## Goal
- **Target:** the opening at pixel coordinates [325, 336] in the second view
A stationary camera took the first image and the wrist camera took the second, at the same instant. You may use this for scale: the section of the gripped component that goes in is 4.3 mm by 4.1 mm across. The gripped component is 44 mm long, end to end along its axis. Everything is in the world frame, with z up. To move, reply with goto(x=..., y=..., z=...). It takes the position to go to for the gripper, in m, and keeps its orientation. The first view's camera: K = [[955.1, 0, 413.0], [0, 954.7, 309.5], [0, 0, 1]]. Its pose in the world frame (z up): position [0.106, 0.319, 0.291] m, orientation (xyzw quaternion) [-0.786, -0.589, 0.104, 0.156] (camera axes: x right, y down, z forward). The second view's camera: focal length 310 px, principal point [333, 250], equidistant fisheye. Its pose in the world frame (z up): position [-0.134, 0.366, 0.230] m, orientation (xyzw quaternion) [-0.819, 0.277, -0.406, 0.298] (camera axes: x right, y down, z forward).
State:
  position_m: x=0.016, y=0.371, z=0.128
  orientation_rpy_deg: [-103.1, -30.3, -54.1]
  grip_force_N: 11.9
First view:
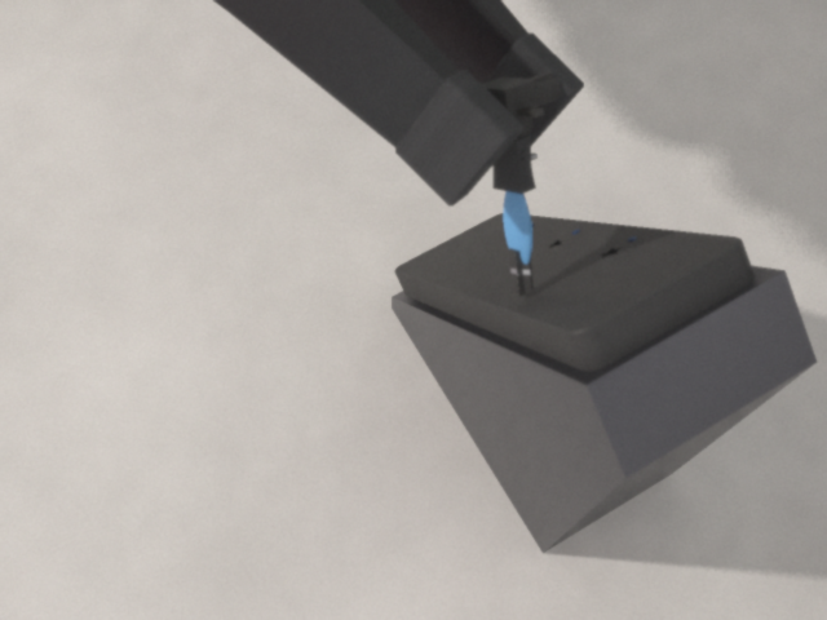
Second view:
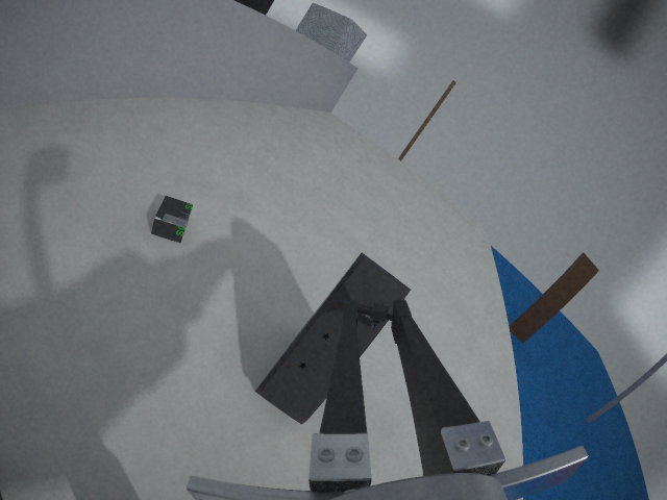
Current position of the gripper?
x=0.016, y=0.371, z=0.128
